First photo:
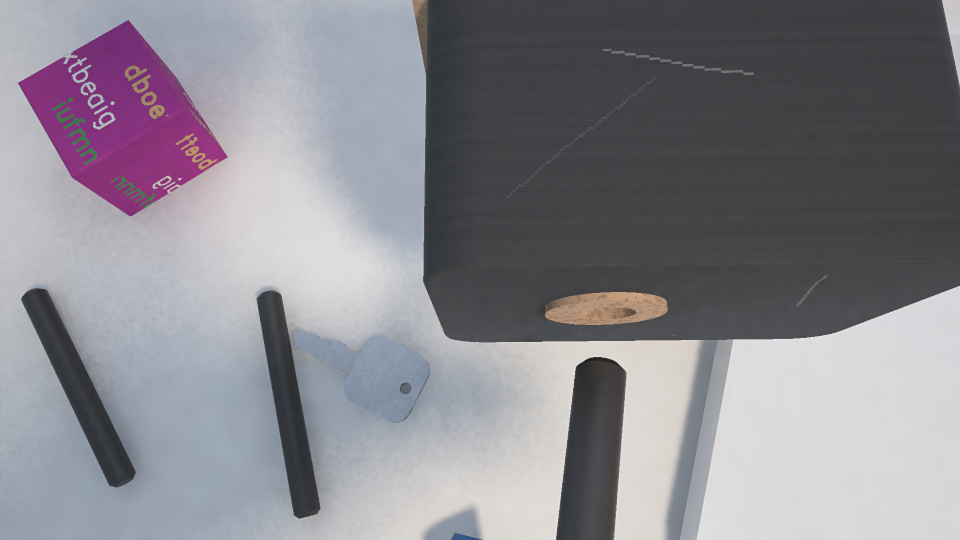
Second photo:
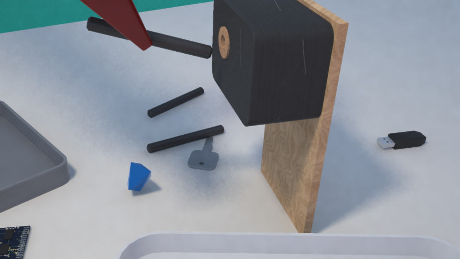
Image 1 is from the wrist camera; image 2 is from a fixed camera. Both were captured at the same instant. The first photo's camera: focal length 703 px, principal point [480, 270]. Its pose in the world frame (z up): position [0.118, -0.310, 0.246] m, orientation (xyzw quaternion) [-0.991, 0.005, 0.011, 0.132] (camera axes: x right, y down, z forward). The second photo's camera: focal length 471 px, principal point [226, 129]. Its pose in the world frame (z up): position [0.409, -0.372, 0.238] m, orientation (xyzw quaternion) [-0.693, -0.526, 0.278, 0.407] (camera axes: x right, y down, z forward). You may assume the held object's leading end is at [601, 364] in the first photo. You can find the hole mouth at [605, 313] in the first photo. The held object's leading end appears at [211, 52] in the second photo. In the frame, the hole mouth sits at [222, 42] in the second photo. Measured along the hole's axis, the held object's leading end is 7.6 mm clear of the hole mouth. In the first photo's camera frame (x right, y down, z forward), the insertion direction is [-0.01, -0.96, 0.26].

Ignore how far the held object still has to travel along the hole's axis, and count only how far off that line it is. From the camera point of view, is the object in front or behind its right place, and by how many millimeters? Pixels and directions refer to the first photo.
Behind, 6 mm

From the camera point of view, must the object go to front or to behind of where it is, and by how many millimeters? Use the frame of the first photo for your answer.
To front, 6 mm

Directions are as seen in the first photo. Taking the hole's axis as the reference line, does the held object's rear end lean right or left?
Left

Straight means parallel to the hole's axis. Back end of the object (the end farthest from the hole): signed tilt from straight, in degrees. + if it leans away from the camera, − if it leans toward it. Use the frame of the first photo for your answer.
-16.1°

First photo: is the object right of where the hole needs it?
no

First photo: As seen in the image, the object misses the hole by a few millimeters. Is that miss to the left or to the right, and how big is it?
To the left, 1 mm

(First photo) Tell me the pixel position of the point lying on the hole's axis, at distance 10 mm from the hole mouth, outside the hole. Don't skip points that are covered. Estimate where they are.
[608, 373]

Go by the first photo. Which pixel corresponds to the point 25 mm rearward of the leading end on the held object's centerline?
[587, 512]

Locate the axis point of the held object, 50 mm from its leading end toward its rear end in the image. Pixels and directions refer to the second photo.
[133, 33]

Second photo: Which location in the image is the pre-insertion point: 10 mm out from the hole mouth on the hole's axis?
[207, 43]

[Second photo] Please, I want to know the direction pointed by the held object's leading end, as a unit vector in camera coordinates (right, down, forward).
[0.95, 0.19, 0.25]

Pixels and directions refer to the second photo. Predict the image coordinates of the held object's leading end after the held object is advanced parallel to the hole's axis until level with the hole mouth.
[222, 52]

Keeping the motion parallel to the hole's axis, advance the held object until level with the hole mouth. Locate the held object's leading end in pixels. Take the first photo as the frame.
[599, 321]
